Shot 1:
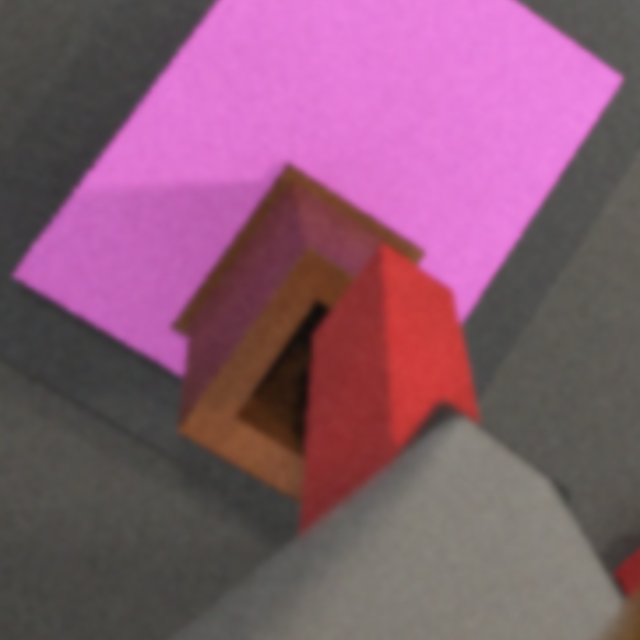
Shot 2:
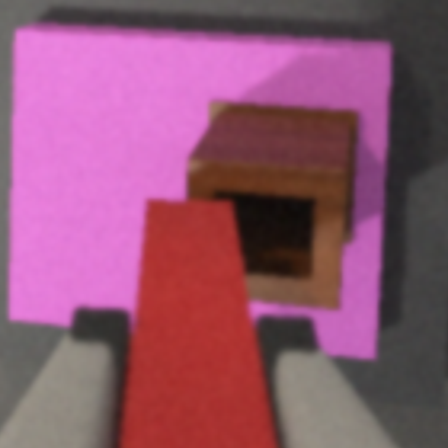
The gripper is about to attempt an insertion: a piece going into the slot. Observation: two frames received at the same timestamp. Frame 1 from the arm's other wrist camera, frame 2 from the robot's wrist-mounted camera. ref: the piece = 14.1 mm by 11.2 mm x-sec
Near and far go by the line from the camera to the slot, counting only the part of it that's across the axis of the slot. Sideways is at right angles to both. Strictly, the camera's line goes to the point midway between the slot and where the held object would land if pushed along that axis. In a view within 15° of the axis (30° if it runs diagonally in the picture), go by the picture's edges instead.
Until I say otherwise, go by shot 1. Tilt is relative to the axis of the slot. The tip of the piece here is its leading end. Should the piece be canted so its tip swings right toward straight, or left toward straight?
Left
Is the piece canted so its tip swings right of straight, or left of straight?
Right
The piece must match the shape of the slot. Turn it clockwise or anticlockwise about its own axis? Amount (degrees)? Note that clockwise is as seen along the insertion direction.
0°
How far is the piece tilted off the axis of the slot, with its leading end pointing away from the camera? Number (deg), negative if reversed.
-6
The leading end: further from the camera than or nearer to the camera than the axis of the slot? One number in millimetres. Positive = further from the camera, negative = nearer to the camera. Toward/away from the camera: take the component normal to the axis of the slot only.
-7.4
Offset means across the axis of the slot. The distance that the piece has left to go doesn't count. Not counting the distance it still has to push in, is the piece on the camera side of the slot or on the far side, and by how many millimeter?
On the camera side, 7.4 mm.
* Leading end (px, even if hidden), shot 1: [384, 308]
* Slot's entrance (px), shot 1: [322, 385]
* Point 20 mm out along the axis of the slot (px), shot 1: [334, 449]
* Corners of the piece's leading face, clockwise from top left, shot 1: [383, 250], [442, 288], [385, 366], [324, 328]
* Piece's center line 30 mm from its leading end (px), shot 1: [391, 432]
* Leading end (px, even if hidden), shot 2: [187, 231]
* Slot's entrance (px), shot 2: [262, 234]
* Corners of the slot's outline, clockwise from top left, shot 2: [213, 189], [316, 197], [312, 280], [210, 271]
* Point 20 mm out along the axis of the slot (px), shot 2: [252, 273]
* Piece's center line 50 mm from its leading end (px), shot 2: [191, 353]
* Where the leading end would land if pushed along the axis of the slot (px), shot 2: [189, 226]
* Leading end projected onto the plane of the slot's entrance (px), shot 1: [381, 302]
